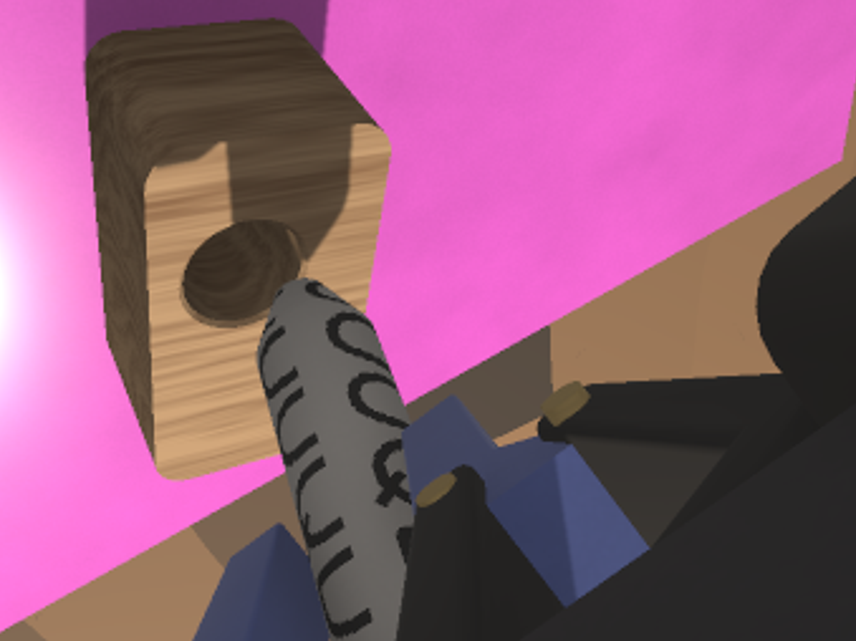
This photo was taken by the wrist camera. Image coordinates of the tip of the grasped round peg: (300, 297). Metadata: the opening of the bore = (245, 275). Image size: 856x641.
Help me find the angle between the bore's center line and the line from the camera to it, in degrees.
44°

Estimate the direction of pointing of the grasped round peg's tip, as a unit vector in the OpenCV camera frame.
[-0.27, -0.72, 0.64]

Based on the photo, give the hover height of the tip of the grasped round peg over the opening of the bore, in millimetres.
6.2 mm

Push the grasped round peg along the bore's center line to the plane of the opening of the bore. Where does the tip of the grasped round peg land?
(286, 275)

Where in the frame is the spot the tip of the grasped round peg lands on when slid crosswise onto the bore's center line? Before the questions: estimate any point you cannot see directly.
(258, 298)

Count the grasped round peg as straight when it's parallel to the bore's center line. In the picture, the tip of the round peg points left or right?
right

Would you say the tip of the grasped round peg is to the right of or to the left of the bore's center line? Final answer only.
Right

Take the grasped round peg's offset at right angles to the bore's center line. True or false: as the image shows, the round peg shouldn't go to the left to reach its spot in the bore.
False

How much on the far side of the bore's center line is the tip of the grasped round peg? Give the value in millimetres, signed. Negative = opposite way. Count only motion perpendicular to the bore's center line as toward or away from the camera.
5.0

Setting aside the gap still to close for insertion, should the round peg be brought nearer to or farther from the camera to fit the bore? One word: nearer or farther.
nearer
